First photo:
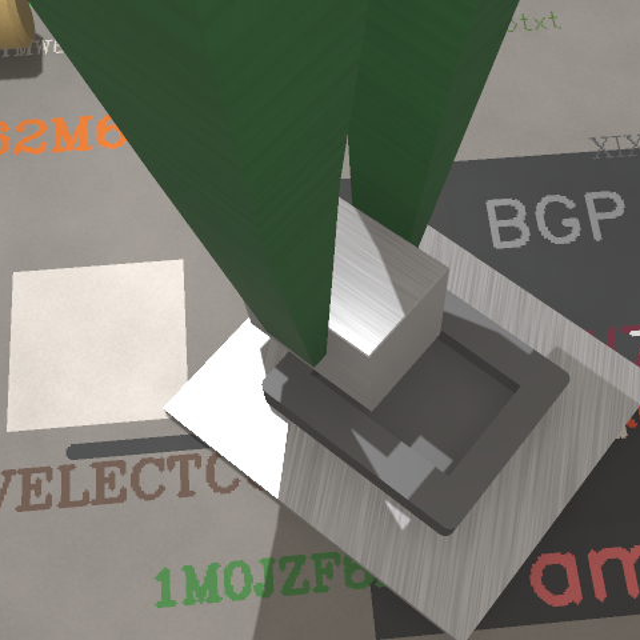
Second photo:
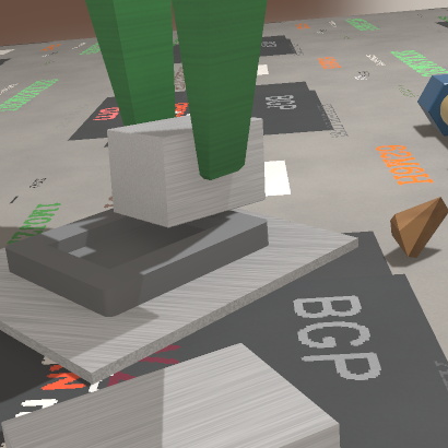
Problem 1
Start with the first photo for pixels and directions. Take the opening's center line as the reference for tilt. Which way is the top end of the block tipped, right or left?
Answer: It's tipped left.
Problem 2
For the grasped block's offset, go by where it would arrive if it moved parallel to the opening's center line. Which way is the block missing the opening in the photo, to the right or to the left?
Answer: It's missing it to the left.
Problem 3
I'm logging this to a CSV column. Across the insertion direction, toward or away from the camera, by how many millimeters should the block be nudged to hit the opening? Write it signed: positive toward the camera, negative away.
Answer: 11
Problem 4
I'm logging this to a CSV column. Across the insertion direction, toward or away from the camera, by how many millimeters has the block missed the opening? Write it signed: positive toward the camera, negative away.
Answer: -11
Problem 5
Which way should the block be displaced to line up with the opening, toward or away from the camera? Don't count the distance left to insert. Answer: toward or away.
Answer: toward
